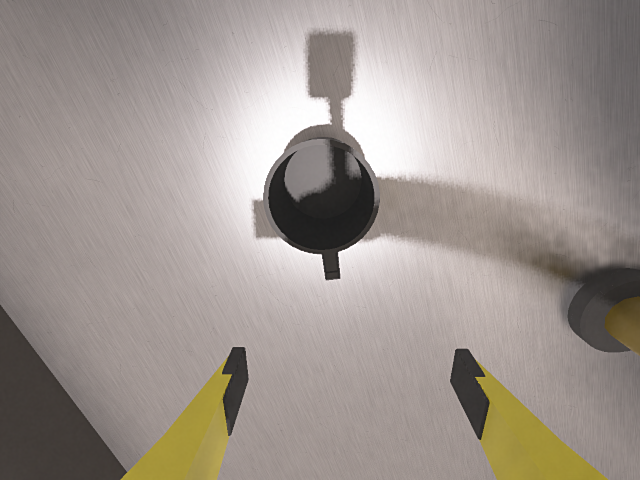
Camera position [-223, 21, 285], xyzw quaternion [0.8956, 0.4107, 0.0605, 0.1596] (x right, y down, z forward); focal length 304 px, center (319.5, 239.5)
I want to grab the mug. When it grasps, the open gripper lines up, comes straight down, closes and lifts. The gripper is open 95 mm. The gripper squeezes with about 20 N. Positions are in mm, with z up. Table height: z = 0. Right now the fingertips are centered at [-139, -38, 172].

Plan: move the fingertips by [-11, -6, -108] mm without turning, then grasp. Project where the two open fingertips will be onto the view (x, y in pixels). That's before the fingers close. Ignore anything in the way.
[266, 262] and [385, 262]

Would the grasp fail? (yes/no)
no

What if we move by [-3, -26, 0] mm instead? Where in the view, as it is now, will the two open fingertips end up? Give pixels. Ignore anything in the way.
[205, 387] and [401, 389]

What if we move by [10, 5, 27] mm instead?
[256, 422] and [504, 426]

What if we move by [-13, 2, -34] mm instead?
[248, 304] and [418, 305]

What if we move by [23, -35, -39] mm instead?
[250, 370] and [400, 371]

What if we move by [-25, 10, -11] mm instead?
[230, 302] and [431, 303]

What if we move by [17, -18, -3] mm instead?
[248, 398] and [438, 401]

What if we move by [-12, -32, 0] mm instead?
[183, 381] and [380, 383]

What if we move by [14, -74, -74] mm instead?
[216, 355] and [340, 356]
